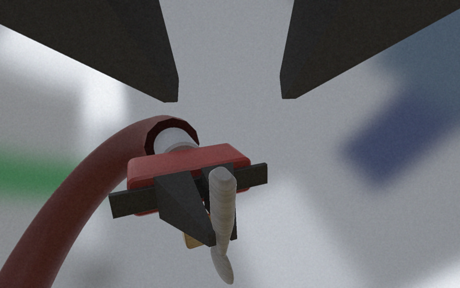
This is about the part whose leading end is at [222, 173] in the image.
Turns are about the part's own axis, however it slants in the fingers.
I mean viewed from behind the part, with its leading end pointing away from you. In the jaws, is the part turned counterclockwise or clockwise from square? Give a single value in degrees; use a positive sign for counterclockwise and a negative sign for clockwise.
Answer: -17
